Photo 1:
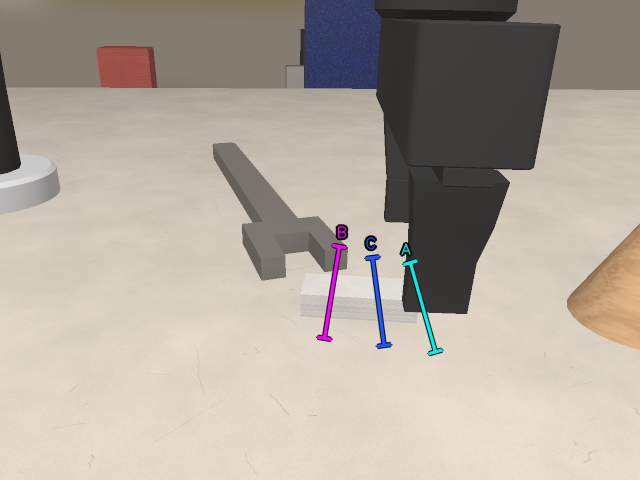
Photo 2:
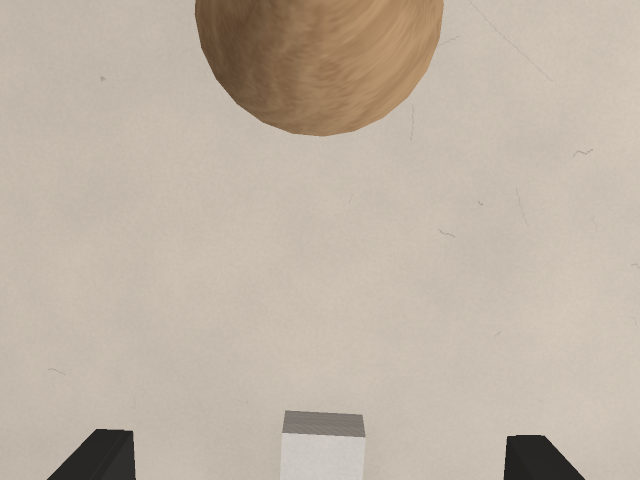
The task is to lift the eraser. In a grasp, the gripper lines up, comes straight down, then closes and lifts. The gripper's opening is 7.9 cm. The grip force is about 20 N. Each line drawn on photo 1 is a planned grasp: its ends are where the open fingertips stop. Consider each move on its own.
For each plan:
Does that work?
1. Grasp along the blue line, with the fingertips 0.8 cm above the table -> Yes.
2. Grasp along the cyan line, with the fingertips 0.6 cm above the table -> Yes.
